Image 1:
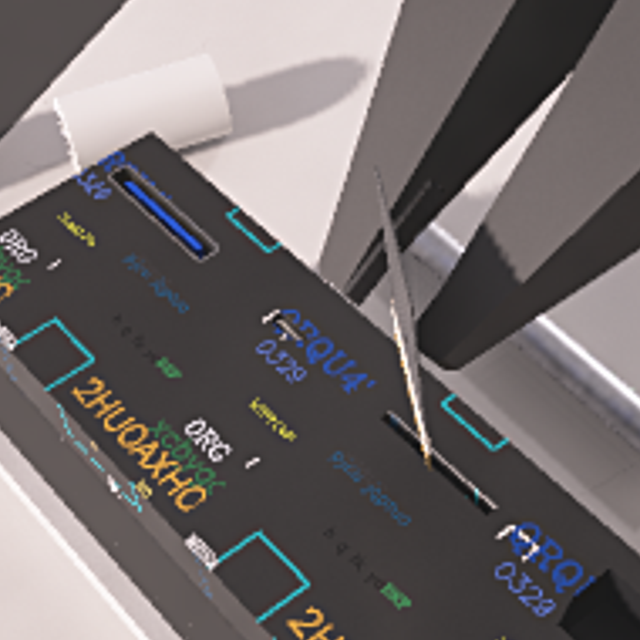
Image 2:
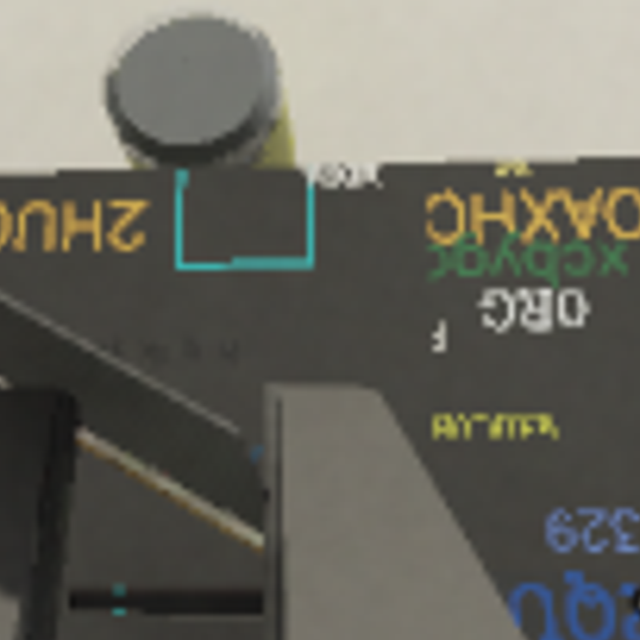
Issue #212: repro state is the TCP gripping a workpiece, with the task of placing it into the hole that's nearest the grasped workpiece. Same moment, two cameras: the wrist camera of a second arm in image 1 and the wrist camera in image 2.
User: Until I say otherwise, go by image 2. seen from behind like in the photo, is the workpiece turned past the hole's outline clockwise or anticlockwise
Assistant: clockwise
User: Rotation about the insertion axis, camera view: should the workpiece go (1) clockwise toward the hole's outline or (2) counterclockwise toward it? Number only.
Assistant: 2
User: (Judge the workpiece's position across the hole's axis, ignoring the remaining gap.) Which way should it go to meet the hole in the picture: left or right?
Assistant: Right
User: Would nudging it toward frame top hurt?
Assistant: Yes
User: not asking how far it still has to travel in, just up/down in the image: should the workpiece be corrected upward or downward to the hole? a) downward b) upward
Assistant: a
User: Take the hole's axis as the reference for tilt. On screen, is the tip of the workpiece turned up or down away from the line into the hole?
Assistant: down
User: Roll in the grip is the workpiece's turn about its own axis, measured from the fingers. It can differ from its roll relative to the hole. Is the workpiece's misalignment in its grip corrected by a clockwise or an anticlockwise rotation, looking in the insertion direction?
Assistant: Anticlockwise
